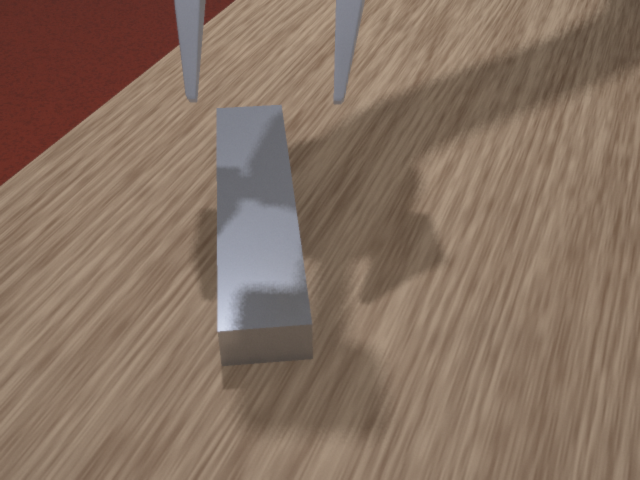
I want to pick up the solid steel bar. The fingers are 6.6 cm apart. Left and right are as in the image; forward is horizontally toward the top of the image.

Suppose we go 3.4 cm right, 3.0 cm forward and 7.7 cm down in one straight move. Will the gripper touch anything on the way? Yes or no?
Yes
